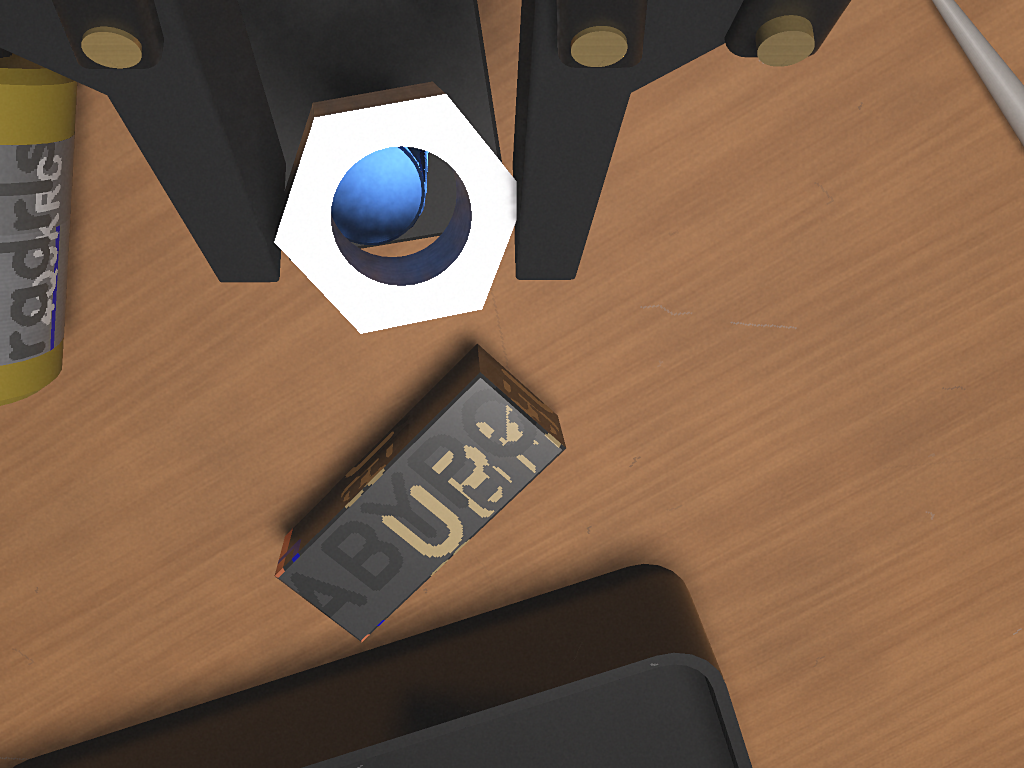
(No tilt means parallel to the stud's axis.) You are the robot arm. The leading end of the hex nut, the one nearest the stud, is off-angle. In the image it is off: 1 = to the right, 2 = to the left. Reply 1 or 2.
2

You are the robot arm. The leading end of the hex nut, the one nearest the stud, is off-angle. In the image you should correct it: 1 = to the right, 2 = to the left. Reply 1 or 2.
1

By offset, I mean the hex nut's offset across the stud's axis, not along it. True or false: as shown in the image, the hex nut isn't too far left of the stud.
True

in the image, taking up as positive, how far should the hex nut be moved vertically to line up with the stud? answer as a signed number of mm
-1.9 mm

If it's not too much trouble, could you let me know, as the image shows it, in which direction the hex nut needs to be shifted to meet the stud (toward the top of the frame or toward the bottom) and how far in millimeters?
Toward the bottom of the frame, 1.9 mm

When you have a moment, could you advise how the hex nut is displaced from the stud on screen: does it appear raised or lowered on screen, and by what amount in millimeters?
Raised, 1.9 mm
